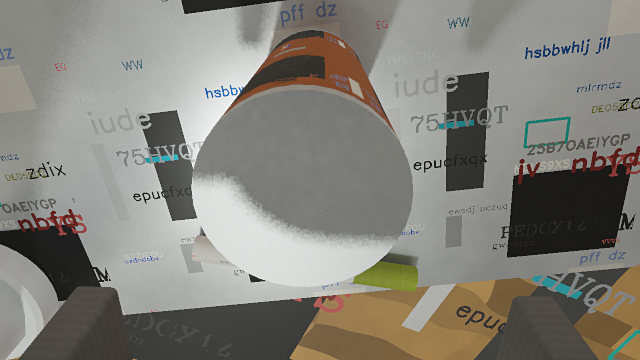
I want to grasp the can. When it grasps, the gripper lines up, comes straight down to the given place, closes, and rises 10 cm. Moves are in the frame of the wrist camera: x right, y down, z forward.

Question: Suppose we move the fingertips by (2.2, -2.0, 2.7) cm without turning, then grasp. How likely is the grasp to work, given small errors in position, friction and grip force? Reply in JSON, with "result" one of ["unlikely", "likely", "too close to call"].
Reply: {"result": "unlikely"}

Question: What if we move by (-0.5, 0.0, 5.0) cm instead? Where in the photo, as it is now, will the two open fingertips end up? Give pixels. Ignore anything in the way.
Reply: (174, 278) and (429, 283)

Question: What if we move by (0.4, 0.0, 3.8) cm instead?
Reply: (189, 286) and (466, 292)
